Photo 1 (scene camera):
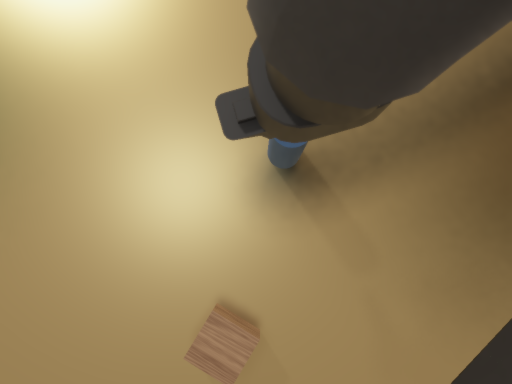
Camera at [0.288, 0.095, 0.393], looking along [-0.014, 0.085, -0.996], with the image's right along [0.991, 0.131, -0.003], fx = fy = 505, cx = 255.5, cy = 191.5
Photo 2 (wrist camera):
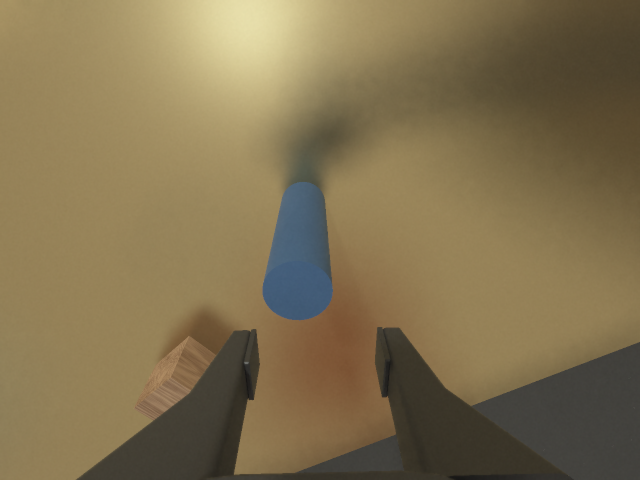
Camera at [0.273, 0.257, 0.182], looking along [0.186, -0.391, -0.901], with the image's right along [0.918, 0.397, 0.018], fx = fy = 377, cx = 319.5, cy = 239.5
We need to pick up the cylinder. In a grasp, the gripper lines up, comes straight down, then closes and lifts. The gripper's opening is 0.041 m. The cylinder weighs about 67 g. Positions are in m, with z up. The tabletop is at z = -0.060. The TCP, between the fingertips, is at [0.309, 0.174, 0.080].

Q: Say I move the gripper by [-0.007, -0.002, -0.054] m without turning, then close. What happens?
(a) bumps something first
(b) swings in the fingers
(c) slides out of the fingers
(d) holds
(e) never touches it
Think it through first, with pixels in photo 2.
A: Open fingertips: [256, 268] and [343, 266]
Their height above the table: 0.086 m
Way in: clear.
The fingers overlap it by 0.023 m from their tips.
Width at the pads: 0.029 m
Once gripped, the pads press on it head-on.
Weight: about 67 g
Center of mass: [301, 236], 0.001 m horizontally from the middle of where it's gripped
The pads can hold that.
Answer: d

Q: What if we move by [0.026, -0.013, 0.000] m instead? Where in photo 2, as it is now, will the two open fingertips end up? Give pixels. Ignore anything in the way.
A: [312, 392] and [421, 390]

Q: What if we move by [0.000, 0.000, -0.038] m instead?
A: [269, 287] and [362, 286]
